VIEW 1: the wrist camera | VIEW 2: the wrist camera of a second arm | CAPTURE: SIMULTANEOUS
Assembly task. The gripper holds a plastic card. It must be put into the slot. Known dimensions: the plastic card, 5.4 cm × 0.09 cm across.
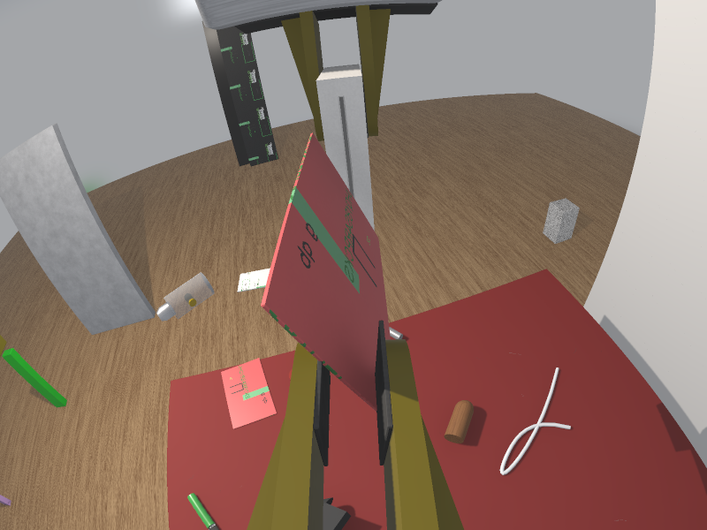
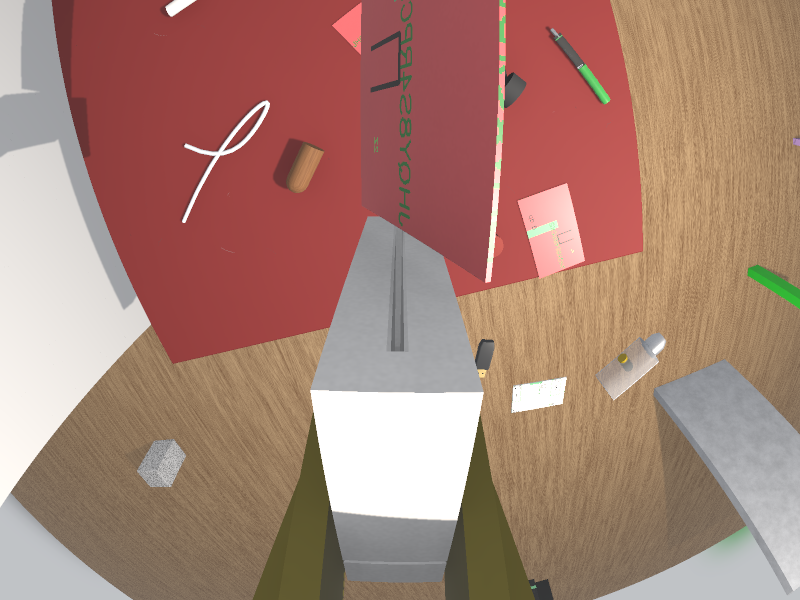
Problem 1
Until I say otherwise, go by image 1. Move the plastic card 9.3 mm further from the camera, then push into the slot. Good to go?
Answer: No. That move goes the wrong way. Turn the plastic card 23° clockwise, as seen from its back end. Shift the plastic card 9.3 mm nearer to the camera. Then guide it straight in.
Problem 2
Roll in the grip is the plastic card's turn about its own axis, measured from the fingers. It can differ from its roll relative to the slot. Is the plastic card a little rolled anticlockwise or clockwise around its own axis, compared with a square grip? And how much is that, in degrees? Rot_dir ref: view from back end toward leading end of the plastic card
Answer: Anticlockwise, 28°
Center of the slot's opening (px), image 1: [348, 164]
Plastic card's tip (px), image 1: [347, 189]
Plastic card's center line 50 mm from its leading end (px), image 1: [347, 271]
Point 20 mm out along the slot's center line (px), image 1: [348, 187]
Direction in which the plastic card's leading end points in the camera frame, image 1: [-0.01, -0.64, 0.77]
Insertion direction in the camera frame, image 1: [-0.01, -0.64, 0.77]
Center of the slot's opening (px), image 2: [398, 262]
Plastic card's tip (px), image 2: [406, 232]
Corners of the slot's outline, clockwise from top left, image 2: [396, 224], [402, 224], [404, 345], [390, 344]
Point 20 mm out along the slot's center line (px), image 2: [400, 144]
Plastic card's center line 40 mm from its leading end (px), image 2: [409, 22]
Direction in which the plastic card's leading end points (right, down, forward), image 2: [-0.01, 0.90, 0.44]
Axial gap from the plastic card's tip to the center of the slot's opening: 2.9 mm
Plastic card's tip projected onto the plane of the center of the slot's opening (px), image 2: [406, 246]
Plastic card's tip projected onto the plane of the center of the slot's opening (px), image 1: [347, 186]
